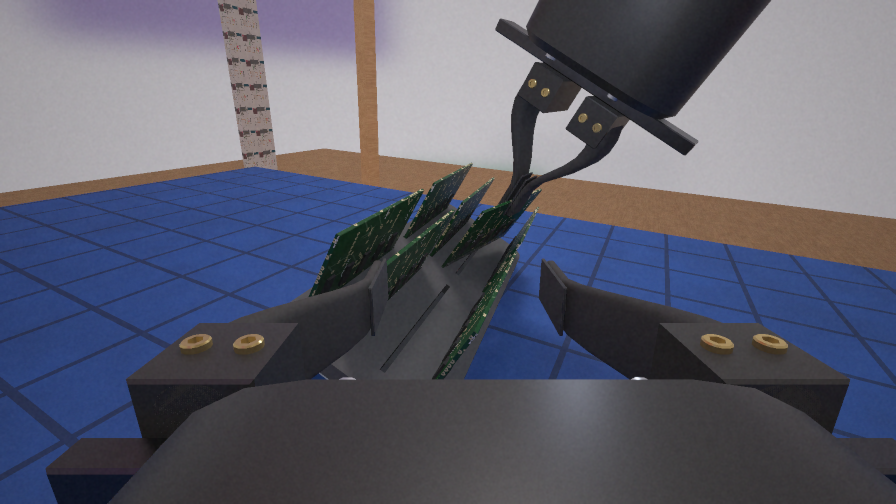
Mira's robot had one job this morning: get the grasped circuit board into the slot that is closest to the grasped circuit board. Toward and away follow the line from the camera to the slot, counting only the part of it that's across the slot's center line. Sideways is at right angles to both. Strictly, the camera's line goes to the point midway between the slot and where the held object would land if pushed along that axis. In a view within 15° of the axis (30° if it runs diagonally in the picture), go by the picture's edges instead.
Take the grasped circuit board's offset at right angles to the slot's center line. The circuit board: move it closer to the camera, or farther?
Farther
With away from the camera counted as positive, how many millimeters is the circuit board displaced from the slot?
-6.9 mm
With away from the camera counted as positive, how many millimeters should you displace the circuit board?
6.9 mm
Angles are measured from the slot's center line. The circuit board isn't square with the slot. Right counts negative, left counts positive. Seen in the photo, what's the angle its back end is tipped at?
-4°
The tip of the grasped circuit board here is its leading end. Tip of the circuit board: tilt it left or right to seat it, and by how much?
Right by 4°
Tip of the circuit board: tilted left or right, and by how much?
Left by 4°
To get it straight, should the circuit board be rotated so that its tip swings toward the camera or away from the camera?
Toward the camera
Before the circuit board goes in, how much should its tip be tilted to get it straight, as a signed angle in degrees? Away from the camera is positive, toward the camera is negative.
-8°
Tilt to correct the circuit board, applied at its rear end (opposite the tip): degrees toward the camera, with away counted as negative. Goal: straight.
-8°
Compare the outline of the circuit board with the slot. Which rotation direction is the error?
Clockwise
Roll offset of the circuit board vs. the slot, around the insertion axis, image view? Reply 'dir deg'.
cw 14
